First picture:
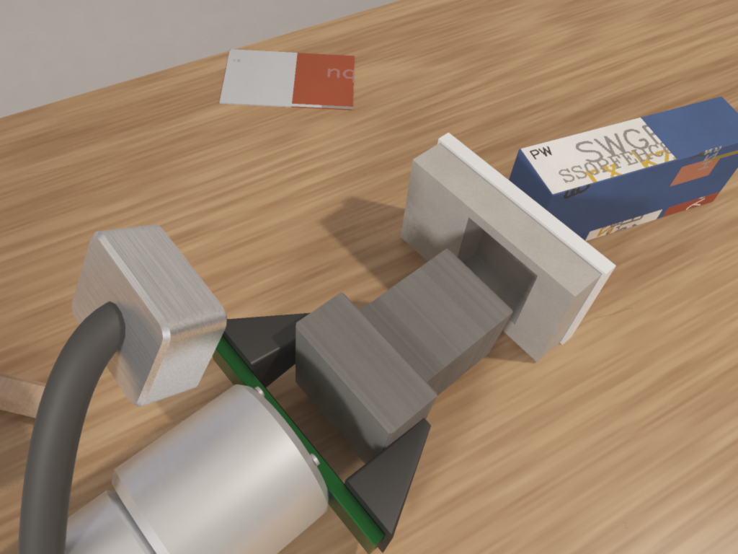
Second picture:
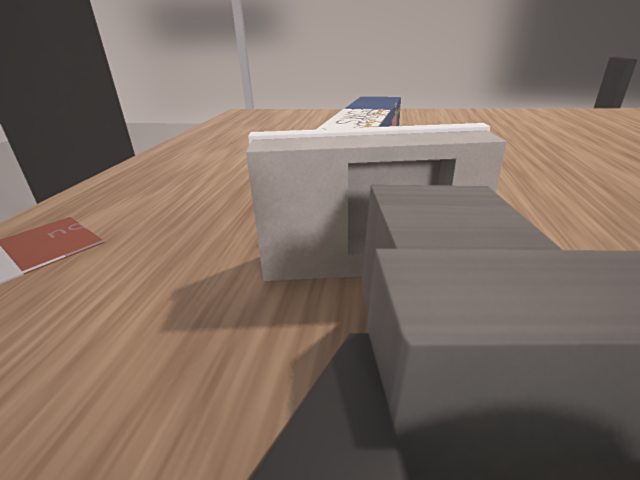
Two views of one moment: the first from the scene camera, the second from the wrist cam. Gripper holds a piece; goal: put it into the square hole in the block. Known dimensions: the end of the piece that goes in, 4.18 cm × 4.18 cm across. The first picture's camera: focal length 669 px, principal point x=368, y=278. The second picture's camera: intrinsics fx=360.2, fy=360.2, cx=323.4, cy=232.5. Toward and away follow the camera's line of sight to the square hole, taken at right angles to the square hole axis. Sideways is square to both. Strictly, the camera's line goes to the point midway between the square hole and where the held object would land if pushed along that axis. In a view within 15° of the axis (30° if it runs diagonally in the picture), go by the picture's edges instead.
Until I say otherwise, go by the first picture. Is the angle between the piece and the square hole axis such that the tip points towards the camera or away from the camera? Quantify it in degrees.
0 degrees

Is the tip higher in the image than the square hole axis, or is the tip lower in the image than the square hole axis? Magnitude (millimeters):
lower, 4.4 mm

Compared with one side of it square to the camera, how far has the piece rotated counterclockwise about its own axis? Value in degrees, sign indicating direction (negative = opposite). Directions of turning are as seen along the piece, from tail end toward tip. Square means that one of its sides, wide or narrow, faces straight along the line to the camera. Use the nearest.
+14

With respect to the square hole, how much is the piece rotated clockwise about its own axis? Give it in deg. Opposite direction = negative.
+3

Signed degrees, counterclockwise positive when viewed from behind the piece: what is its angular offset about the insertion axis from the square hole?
-3
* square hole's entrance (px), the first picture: x=492, y=272
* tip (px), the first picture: x=470, y=301
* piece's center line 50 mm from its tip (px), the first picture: x=392, y=361
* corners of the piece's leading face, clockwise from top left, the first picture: x=449, y=250, x=512, y=309, x=489, y=348, x=434, y=293
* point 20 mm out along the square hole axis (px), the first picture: x=463, y=294
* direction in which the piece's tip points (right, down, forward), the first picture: [0.75, -0.52, 0.40]
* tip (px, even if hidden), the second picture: x=419, y=235
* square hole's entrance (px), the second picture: x=398, y=209
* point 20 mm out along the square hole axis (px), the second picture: x=410, y=232
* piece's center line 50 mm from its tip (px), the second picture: x=471, y=329
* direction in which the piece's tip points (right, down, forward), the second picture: [-0.04, -0.48, 0.87]
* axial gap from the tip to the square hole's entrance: 19.1 mm
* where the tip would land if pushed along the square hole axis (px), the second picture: x=407, y=213
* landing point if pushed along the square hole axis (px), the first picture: x=497, y=279

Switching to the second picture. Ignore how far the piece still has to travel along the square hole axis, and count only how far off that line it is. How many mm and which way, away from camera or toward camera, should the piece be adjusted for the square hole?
3.6 mm toward the camera.

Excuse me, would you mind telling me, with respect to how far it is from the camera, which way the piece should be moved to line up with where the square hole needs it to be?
Nearer the camera
